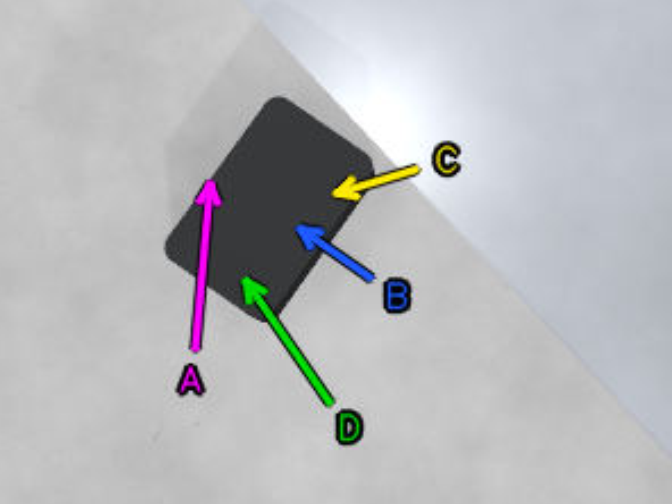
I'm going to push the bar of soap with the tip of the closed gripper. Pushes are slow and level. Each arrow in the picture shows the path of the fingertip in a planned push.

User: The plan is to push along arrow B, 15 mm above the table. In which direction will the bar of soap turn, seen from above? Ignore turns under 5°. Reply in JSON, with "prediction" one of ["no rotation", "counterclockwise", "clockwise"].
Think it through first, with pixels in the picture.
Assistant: The push goes from [370, 277] to [300, 229].
In the picture, it goes mostly left.
The center of mass is at [272, 210].
The push's line passes through the center of mass.
Pushing left, through the center of mass, slides it with almost no turn.
Answer: {"prediction": "no rotation"}
